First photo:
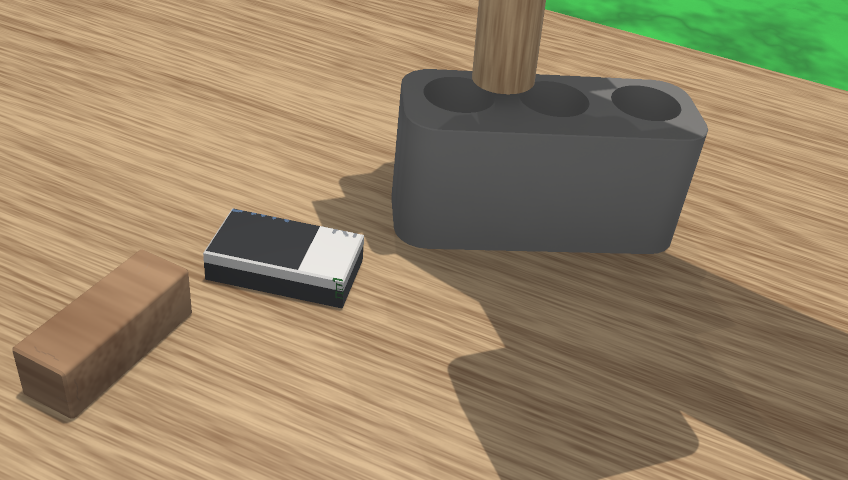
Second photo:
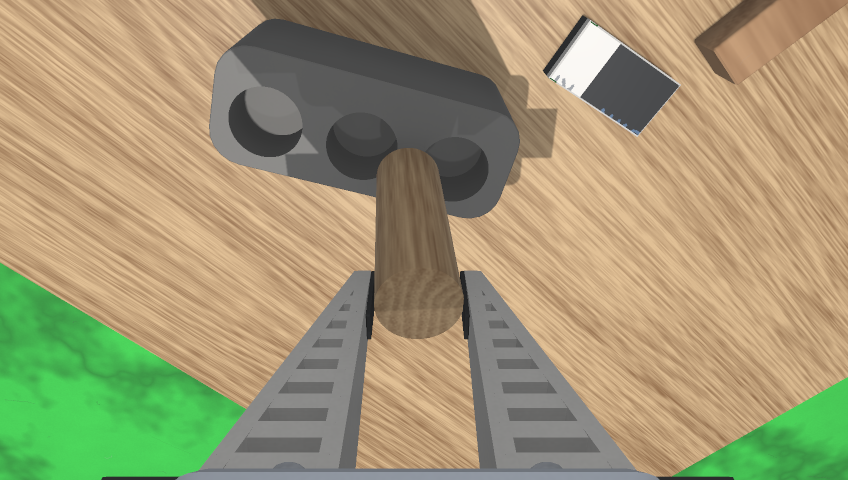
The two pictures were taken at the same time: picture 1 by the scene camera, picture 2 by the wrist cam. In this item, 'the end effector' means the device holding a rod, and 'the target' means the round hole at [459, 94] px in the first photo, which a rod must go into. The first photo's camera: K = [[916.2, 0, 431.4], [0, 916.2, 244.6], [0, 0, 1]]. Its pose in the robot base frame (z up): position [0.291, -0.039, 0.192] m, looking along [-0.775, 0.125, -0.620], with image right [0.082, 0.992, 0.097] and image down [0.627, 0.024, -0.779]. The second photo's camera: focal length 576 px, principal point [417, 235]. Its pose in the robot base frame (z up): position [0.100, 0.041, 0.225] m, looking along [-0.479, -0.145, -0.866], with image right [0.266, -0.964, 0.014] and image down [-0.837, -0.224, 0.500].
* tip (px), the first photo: [503, 78]
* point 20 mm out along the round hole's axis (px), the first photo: [466, 37]
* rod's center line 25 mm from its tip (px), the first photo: [511, 7]
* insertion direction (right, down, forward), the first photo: [-0.10, 0.78, 0.62]
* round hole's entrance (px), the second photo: [453, 170]
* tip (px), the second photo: [407, 177]
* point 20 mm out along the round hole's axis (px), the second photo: [458, 196]
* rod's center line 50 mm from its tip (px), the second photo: [415, 260]
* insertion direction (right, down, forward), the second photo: [-0.01, -0.50, 0.87]
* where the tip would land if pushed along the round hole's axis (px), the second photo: [407, 172]
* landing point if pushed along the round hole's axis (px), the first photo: [501, 89]
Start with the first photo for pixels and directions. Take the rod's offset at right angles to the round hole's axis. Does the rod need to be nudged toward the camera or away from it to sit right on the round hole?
Toward it
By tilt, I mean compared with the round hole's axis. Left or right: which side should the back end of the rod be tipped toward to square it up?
Right
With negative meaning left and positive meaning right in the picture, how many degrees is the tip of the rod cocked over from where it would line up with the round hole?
2°
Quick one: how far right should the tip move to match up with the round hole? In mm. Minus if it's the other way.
-13
